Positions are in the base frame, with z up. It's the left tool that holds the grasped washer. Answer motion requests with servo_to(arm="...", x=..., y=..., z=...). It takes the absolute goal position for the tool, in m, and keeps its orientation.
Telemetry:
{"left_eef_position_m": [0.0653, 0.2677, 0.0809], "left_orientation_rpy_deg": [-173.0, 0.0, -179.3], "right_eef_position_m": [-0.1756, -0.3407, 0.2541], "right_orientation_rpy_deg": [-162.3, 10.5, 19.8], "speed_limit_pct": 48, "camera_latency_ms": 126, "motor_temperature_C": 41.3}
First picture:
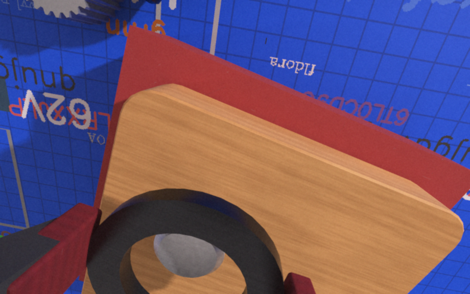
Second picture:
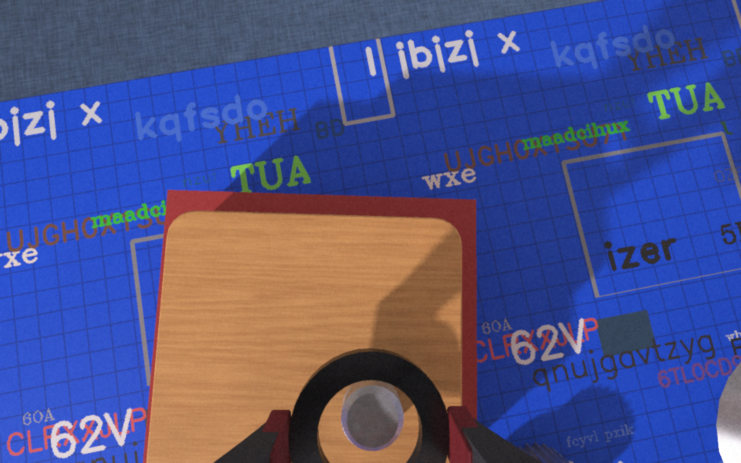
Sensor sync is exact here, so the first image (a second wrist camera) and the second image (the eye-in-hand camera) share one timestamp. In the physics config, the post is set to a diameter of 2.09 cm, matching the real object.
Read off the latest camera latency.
126 ms
